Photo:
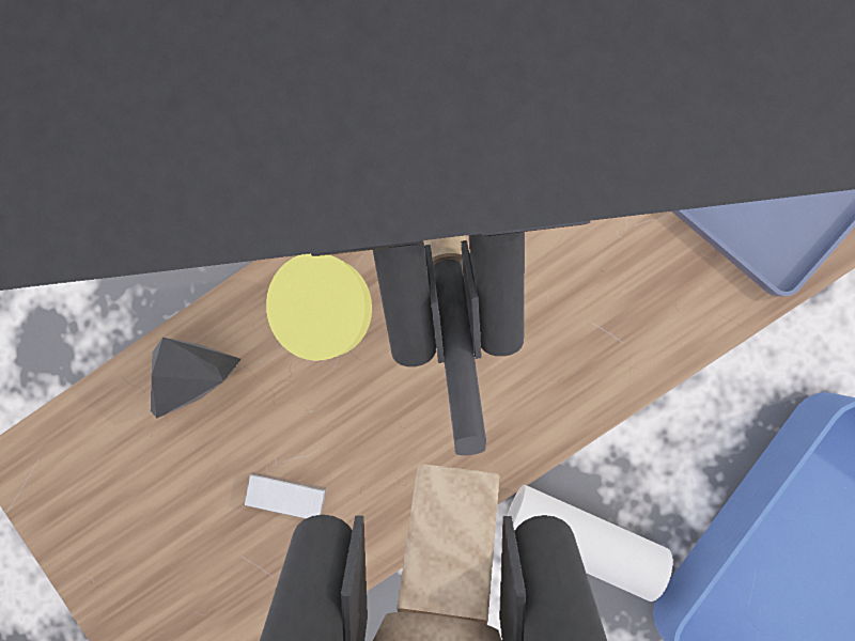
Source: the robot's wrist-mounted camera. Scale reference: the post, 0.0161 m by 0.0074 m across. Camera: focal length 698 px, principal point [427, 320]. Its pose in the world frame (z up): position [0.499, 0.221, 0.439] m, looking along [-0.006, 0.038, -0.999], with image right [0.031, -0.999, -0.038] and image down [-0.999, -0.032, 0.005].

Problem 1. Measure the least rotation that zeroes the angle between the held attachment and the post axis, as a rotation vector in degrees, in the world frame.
[7, -7, 11]
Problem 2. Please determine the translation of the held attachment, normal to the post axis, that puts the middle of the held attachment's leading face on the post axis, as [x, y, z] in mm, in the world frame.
[-13.1, -5.7, -28.5]
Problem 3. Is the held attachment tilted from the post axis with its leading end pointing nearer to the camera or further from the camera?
further
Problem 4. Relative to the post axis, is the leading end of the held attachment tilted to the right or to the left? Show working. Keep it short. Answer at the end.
Leading end at [457, 490]
20 mm back along its center line: [444, 604]
If it were straight, that would be at [471, 607]
The difference has a component of 26.0 px to the left
At about 5.89 px/mm, that's 26.0 / 5.89 = 4.4 mm
Its back end leans asin(4.4 / 20) = 13° that way, so its leading end points to the right
=> right
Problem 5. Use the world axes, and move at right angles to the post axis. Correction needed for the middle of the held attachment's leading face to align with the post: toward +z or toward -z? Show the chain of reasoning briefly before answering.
Move to the right ≈ 3.9 mm, along [0.16, -0.99, -0.01]
Move further from the camera ≈ 31.7 mm, along [-0.43, -0.06, -0.90]
z: 3.9 × -0.01 + 31.7 × -0.9 = -28.6 mm
=> -z
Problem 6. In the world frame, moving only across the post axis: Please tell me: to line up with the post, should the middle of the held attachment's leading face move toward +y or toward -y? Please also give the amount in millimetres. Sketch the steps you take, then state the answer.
Move to the right ≈ 3.9 mm, along [0.16, -0.99, -0.01]
Move further from the camera ≈ 31.7 mm, along [-0.43, -0.06, -0.90]
y: 3.9 × -0.99 + 31.7 × -0.06 = -5.8 mm
=> -y, 5.8 mm
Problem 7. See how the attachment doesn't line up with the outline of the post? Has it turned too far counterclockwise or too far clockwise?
clockwise
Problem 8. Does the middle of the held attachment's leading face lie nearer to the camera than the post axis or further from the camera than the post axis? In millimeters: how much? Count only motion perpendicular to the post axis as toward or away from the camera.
nearer, 31.7 mm
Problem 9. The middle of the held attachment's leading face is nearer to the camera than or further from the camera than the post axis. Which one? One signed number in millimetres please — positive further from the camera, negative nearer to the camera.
-31.7
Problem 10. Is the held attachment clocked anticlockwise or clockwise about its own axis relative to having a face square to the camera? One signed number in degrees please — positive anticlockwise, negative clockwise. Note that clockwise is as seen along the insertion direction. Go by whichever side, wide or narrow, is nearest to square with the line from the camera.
1
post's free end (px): [470, 446]
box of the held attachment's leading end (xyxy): [417, 462, 500, 513]
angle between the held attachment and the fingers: 39°
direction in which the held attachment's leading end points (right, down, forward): [0.13, -0.84, 0.53]
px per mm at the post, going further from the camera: 1.1
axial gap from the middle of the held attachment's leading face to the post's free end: 16.5 mm
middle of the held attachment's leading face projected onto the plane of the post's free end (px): [446, 404]
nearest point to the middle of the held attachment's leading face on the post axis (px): [479, 518]
